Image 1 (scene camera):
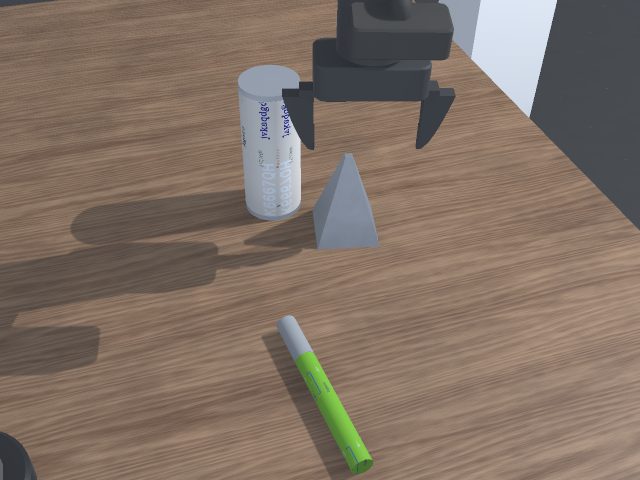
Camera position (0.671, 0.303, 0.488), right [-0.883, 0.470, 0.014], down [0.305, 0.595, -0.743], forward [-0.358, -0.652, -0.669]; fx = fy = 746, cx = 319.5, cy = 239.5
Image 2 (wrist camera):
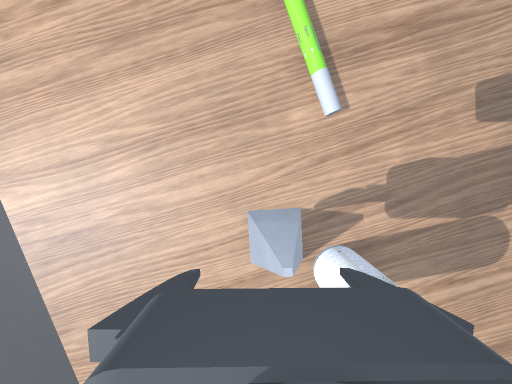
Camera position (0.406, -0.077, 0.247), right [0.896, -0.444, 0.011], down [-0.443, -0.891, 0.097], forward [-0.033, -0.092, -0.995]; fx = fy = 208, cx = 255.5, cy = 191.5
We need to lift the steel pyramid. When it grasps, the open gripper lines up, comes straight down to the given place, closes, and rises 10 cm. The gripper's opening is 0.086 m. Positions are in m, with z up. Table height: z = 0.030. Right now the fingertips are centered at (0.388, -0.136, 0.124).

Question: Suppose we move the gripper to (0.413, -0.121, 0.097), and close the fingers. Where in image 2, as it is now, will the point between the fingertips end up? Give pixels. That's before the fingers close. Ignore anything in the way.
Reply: (288, 221)

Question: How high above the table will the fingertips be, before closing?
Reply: 0.067 m

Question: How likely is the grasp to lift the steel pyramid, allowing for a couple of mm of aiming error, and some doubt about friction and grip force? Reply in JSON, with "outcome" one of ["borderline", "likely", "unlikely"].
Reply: {"outcome": "unlikely"}

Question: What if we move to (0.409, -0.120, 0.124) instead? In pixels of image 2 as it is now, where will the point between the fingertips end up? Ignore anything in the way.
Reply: (289, 233)

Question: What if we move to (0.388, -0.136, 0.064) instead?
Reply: (265, 239)

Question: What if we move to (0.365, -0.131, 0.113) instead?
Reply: (234, 272)
